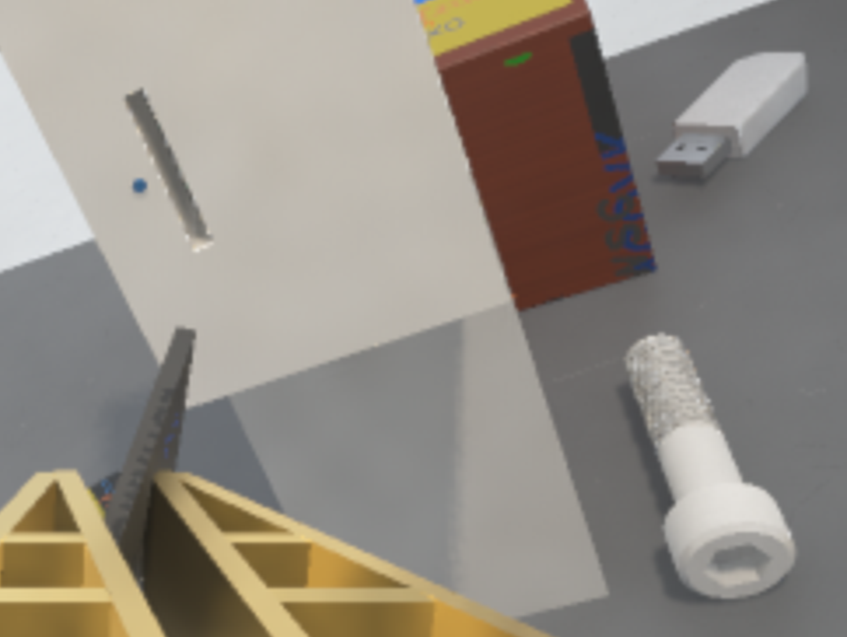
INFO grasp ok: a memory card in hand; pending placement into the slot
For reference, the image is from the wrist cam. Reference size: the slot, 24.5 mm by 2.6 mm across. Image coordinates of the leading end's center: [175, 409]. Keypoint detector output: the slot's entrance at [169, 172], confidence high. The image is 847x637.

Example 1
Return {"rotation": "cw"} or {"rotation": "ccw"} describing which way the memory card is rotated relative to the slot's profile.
{"rotation": "cw"}
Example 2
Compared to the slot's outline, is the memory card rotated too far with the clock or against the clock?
with
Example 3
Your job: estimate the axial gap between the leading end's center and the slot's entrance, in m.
0.0465
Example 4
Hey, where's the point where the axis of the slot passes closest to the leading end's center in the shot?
[170, 372]
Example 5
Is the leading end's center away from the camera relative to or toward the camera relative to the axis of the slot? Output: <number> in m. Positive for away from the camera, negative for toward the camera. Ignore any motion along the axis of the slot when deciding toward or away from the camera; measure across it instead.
0.0050
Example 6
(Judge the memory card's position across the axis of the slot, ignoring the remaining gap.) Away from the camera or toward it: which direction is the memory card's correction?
Toward the camera.
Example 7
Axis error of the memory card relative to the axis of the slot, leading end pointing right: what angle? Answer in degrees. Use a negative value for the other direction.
13.9
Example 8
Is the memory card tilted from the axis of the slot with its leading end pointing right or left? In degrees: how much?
13.9° right
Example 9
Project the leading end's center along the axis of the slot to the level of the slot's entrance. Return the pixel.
[174, 205]
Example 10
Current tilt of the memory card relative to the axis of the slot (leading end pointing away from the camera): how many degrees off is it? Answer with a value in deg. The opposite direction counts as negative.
-7.0
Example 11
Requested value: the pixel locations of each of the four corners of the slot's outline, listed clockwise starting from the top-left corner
[124, 98], [142, 90], [212, 242], [194, 249]
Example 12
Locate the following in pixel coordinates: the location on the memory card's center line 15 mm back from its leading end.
[140, 506]
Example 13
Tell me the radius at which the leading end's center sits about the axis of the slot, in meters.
0.0050
